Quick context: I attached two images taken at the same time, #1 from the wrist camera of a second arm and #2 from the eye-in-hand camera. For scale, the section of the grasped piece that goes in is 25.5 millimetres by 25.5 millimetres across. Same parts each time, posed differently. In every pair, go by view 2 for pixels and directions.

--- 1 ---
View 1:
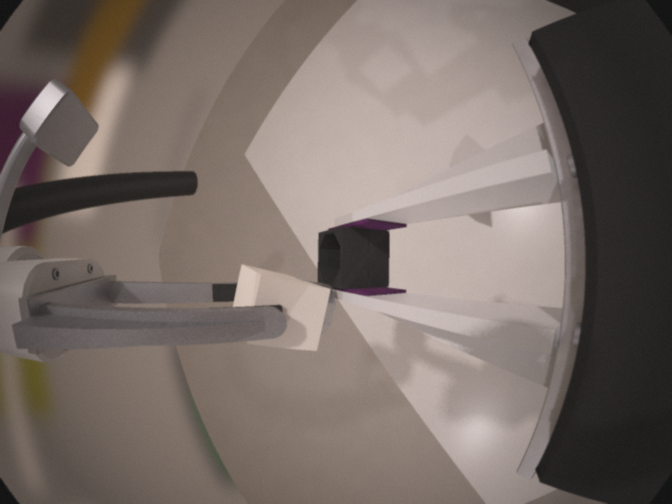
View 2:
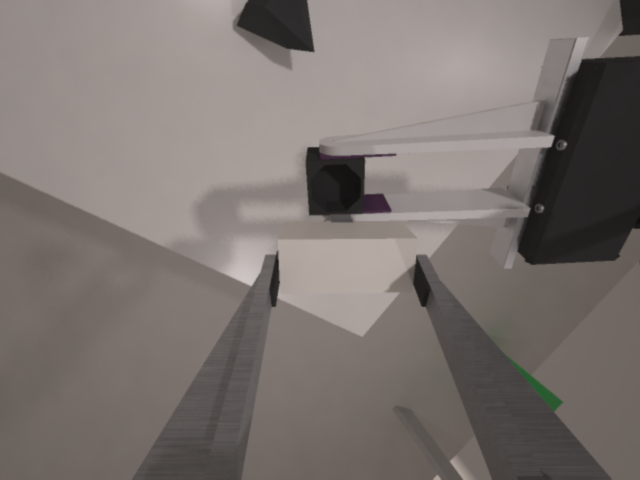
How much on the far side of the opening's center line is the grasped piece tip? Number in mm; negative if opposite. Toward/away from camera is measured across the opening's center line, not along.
26.4
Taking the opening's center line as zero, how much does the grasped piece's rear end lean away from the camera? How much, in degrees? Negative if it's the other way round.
-12
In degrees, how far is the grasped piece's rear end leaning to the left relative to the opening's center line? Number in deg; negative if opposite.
-3

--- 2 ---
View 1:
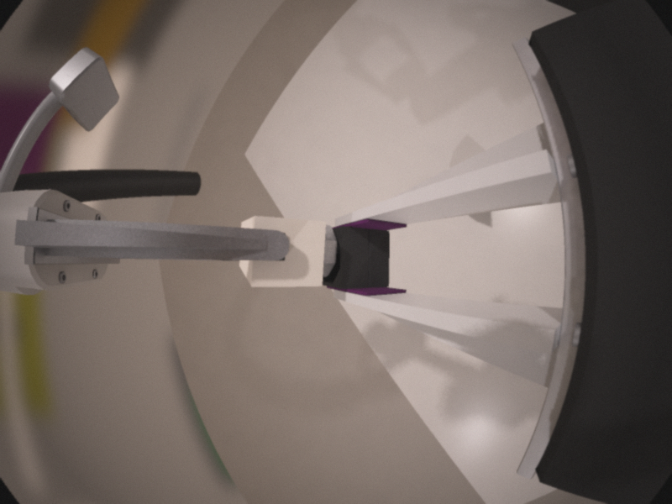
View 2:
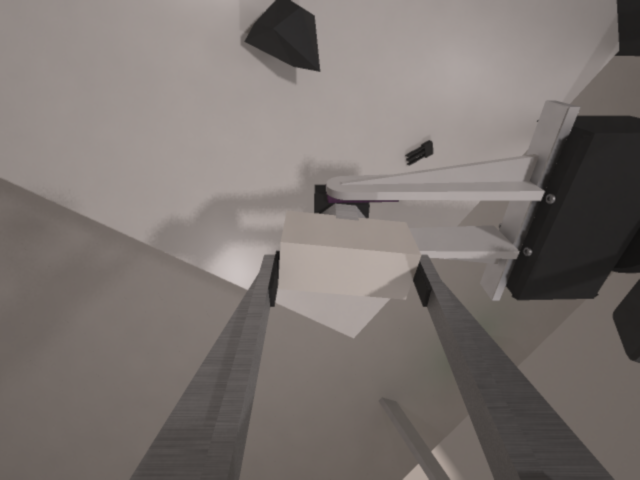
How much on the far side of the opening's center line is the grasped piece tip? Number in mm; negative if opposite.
-3.8
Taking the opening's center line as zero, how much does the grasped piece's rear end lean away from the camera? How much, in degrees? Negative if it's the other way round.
0
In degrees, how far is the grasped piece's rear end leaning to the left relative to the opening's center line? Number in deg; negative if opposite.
0

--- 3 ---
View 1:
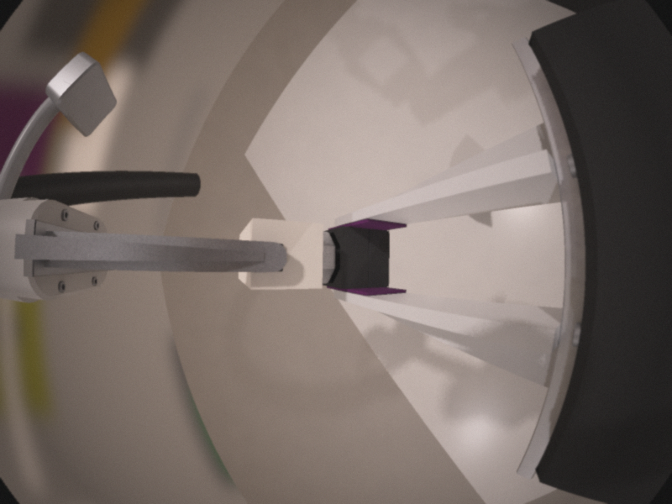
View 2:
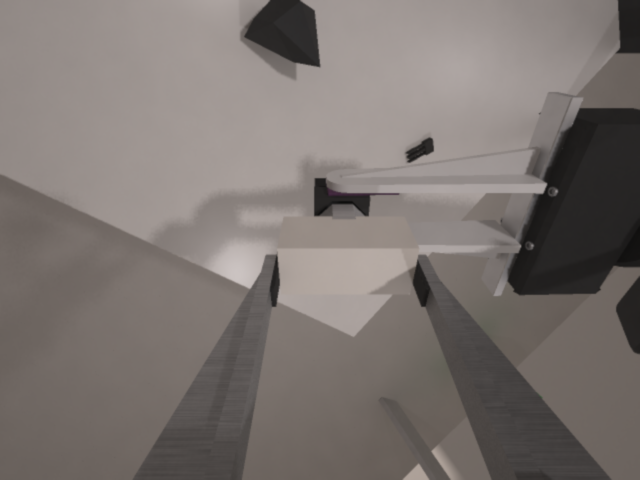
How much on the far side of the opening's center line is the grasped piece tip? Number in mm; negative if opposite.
0.0
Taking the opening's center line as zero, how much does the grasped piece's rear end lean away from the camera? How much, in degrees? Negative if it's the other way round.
0
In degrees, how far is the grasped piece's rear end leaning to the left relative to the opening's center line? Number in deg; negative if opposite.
0

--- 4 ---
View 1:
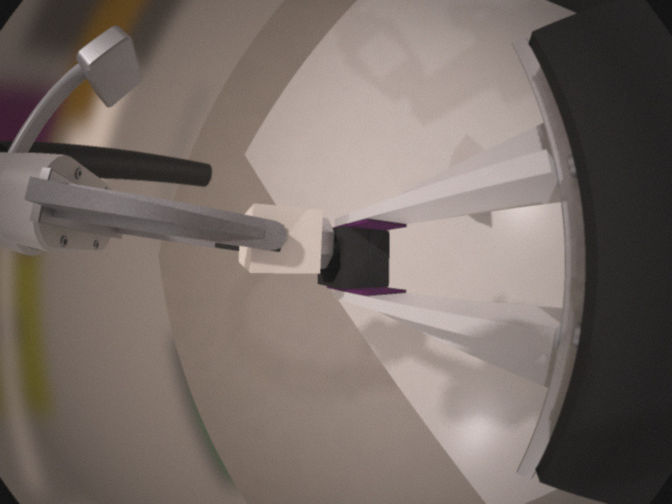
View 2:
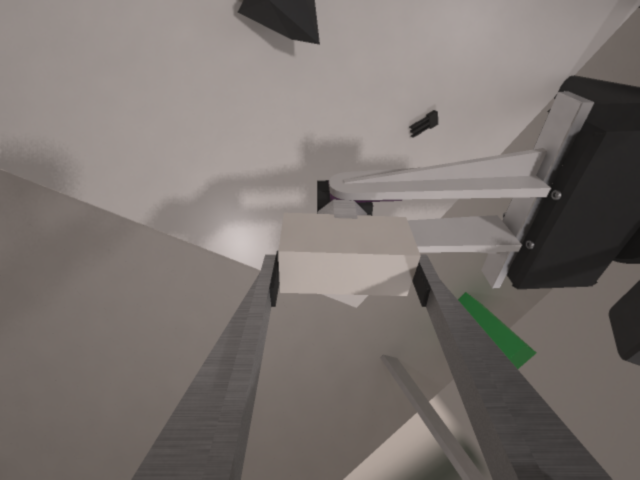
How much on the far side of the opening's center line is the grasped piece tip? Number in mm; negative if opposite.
-7.8
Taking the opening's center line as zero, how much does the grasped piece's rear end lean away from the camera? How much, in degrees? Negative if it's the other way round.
0
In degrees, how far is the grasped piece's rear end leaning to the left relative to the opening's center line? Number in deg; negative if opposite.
0

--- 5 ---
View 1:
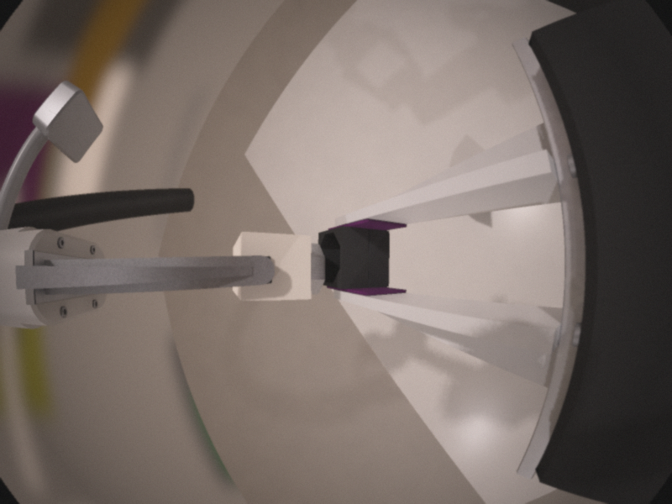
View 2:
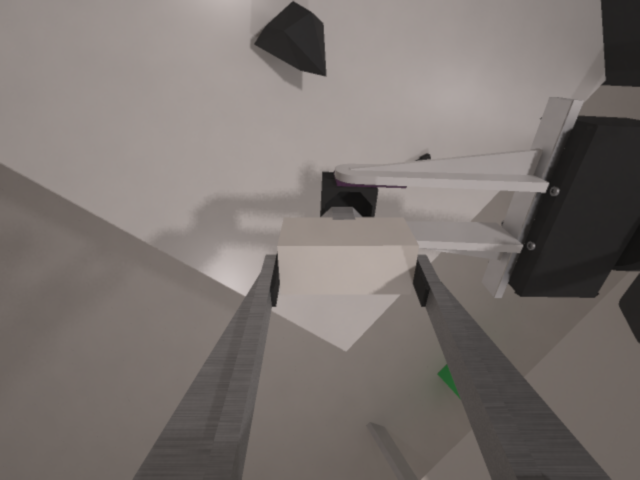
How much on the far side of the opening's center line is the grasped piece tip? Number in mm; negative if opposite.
4.9
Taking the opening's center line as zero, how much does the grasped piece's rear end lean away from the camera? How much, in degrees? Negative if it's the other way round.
0
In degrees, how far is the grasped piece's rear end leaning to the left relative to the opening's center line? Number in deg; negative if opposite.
0

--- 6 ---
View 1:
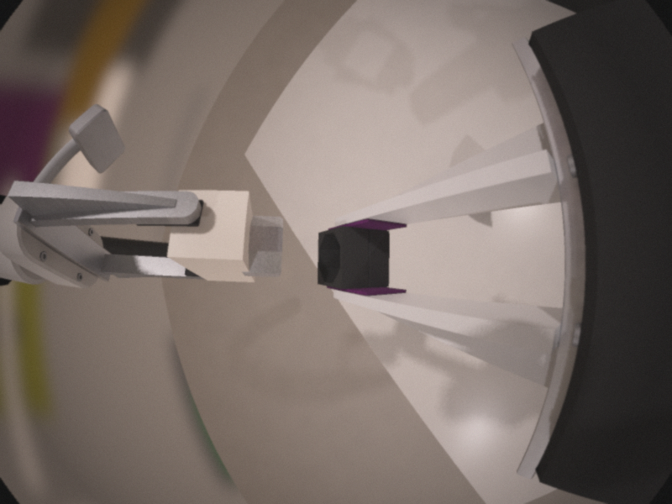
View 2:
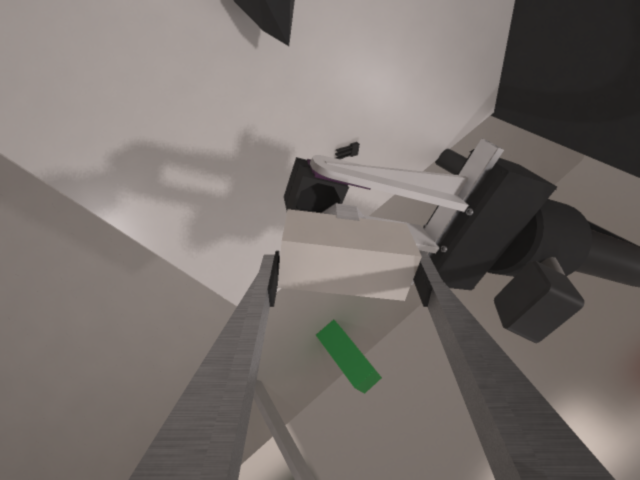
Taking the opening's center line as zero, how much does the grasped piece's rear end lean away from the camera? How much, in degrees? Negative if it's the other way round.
-8
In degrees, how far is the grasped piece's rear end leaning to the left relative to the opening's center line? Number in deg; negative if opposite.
9
